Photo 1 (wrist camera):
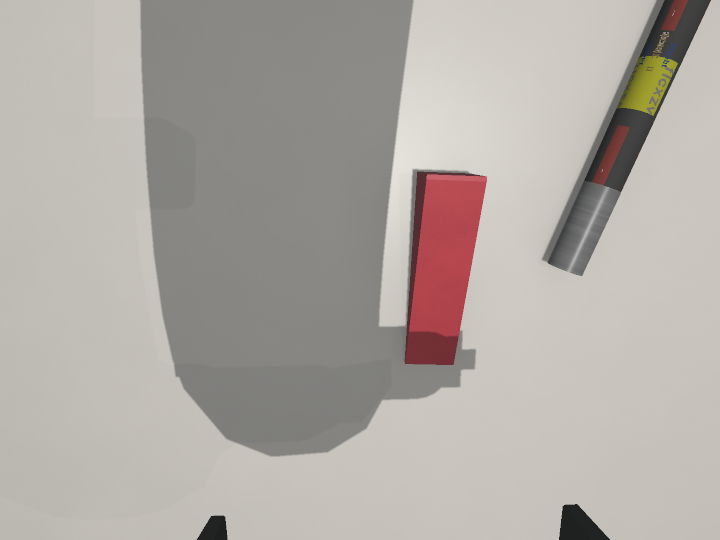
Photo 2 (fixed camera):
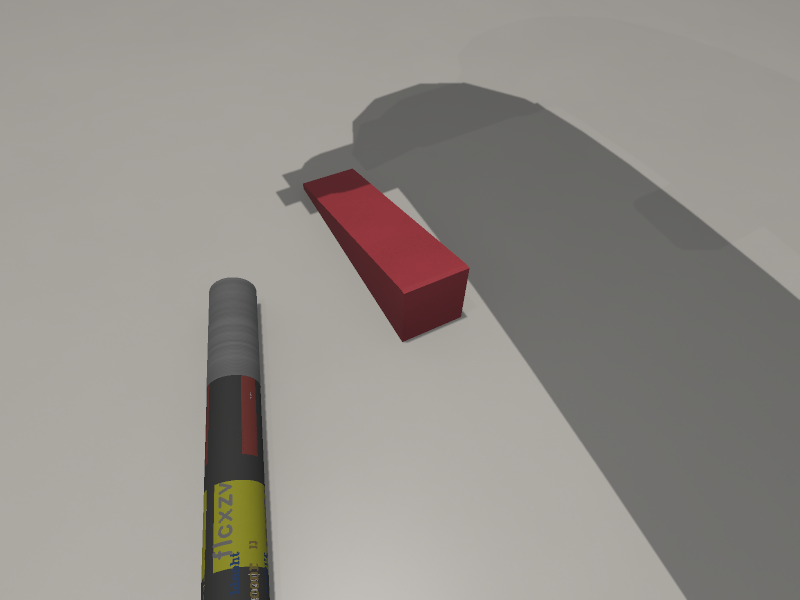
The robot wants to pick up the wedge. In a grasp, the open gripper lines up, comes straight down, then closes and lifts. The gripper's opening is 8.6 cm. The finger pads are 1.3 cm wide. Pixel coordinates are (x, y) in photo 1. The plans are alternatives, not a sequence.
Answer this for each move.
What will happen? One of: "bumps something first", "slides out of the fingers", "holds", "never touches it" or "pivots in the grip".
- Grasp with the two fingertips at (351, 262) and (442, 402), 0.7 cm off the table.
slides out of the fingers
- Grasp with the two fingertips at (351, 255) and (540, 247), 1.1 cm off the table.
holds
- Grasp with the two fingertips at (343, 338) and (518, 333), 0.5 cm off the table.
holds
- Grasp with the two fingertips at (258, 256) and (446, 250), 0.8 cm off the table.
bumps something first
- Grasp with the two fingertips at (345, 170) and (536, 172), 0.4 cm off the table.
holds
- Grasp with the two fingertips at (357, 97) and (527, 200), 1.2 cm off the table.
slides out of the fingers
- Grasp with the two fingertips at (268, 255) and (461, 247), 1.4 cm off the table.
bumps something first
